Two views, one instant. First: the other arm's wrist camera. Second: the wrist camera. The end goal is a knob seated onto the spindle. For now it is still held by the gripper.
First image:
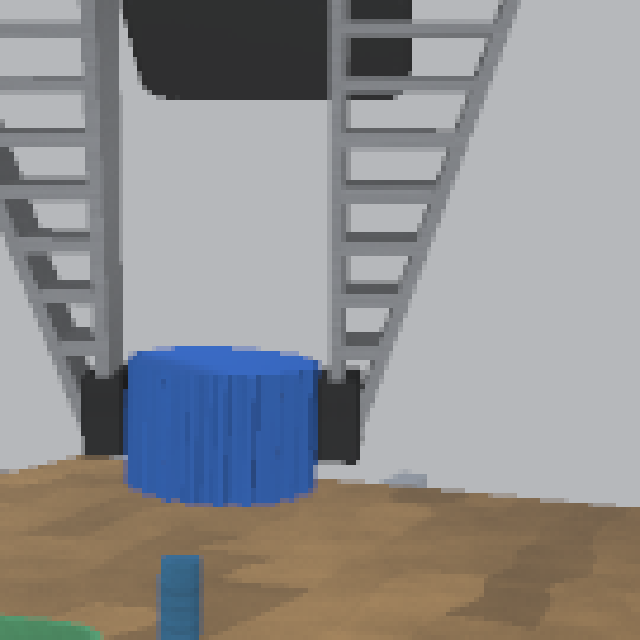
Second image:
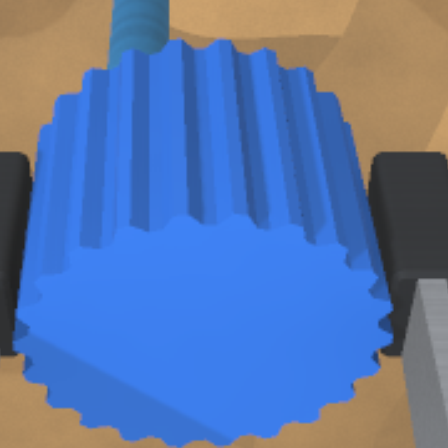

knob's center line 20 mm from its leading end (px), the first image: [224, 376]
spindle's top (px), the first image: [181, 558]
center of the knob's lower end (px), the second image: [195, 160]
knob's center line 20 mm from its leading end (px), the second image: [203, 314]
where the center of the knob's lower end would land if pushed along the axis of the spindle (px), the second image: [193, 80]
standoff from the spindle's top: 15 mm
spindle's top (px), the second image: [137, 82]
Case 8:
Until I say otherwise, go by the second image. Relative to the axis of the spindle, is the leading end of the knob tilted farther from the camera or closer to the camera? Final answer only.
closer
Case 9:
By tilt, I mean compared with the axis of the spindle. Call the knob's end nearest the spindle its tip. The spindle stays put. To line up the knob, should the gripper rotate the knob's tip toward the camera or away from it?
Rotate the tip 4° away from the camera.
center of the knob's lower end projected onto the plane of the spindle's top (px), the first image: [218, 559]
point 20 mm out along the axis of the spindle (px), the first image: [184, 452]
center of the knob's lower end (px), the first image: [220, 483]
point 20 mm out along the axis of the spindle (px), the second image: [132, 197]
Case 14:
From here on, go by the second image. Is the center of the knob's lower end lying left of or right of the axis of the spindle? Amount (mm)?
right, 7 mm
